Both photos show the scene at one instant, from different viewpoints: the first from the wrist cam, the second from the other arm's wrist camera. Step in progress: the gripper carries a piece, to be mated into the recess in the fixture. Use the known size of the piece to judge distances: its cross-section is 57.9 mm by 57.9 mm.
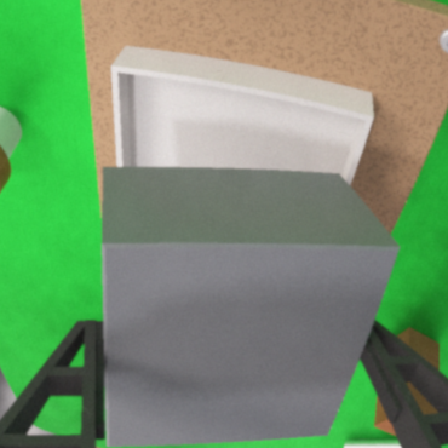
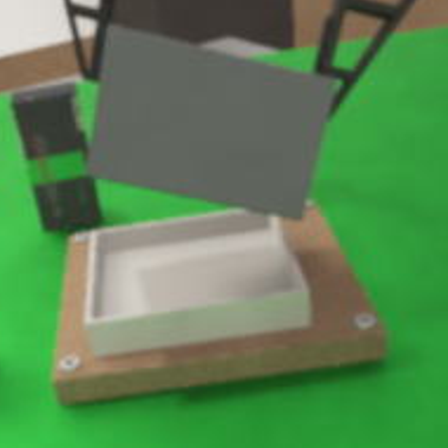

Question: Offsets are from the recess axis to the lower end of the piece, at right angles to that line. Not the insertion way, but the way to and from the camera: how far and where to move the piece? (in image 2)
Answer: 8 mm farther from the camera
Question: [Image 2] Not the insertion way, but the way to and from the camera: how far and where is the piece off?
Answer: 8 mm too close to the camera
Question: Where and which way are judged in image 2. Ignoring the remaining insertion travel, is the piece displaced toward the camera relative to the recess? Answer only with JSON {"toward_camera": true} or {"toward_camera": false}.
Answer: {"toward_camera": true}
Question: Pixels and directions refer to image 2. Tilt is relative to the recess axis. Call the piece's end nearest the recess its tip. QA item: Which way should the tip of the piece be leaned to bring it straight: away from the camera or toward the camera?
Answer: The tip should be leaned 19° away from the camera.
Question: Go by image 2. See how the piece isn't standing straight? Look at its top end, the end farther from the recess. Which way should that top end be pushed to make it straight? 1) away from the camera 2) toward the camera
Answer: 2
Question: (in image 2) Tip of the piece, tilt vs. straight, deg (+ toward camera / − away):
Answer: 19°
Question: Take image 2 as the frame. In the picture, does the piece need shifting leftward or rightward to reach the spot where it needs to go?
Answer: It needs shifting leftward.
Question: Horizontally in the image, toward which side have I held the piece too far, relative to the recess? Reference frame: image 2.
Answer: The right.
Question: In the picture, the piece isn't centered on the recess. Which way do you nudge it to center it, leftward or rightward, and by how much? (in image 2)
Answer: Leftward, 2 mm
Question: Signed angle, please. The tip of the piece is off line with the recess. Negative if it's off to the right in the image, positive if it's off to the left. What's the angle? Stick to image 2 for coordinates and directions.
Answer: 19°
